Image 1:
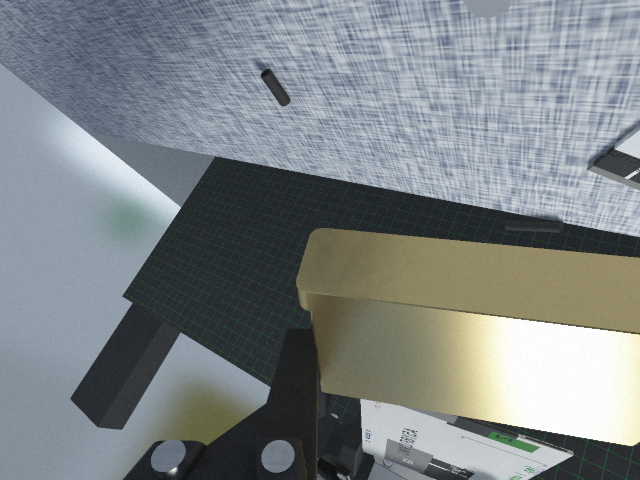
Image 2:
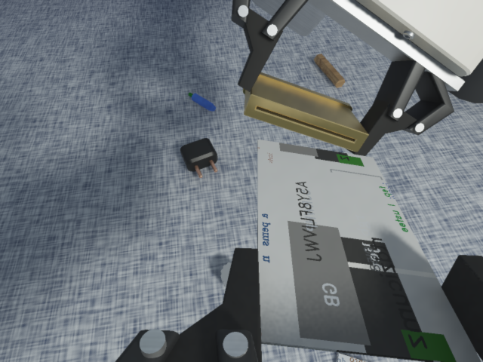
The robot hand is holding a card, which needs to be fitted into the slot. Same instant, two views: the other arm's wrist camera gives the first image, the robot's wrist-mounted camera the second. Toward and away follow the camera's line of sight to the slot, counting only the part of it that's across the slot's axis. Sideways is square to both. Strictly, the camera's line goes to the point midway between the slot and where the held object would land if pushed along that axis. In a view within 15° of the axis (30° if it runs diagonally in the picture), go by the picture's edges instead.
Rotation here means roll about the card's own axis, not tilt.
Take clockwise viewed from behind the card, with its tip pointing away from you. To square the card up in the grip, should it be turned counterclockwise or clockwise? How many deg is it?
counterclockwise, 8°
